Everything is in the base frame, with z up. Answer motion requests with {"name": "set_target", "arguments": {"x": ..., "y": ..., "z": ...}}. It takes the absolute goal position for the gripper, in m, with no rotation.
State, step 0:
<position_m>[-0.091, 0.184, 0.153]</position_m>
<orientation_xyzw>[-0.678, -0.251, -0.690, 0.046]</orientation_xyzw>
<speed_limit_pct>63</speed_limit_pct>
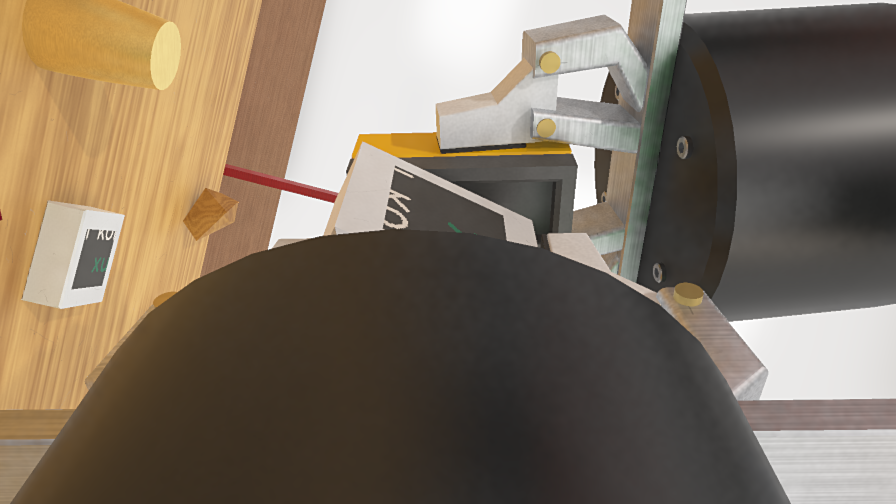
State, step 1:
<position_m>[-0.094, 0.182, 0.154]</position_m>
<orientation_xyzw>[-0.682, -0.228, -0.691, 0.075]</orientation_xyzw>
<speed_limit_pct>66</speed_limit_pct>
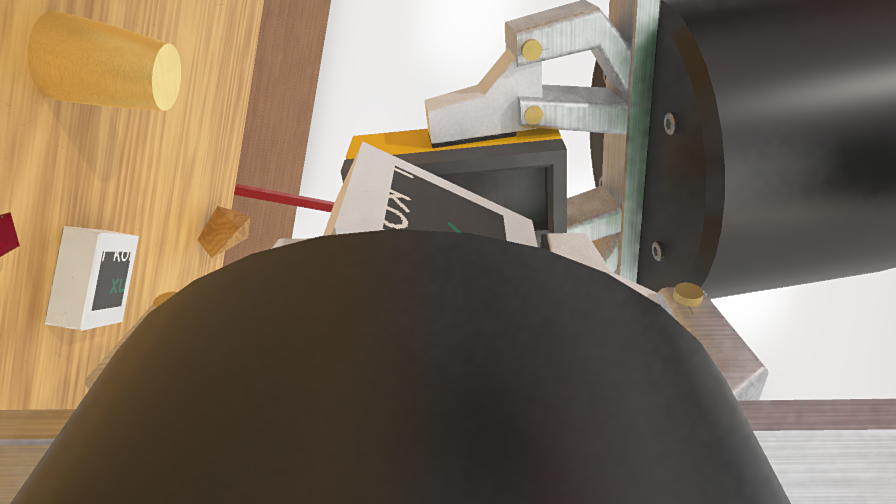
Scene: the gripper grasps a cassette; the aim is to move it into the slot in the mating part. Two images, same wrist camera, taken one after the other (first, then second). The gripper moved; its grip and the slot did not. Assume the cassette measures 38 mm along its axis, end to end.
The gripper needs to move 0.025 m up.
{"name": "set_target", "arguments": {"x": -0.094, "y": 0.182, "z": 0.179}}
